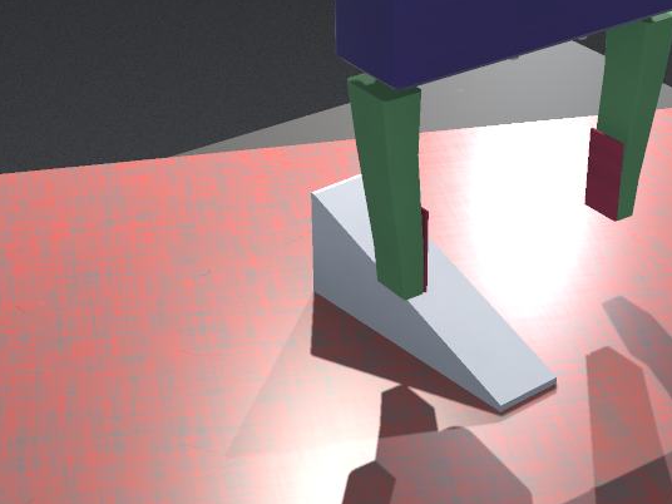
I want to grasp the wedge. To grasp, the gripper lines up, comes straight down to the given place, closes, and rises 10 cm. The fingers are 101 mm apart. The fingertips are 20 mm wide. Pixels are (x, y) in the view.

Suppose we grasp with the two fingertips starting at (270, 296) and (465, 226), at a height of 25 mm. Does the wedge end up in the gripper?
Yes
